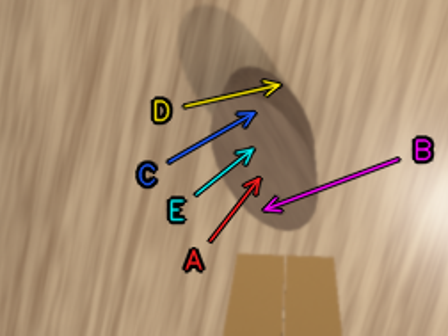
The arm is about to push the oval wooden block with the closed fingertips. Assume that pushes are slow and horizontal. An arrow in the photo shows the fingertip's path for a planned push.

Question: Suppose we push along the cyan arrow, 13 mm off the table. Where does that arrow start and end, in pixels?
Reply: From [196, 194] to [252, 149]

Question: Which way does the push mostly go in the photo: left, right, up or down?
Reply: right

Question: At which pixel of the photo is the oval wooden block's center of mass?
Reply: [267, 143]

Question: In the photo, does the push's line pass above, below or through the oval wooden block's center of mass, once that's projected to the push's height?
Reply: Through it

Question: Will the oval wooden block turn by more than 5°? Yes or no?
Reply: No
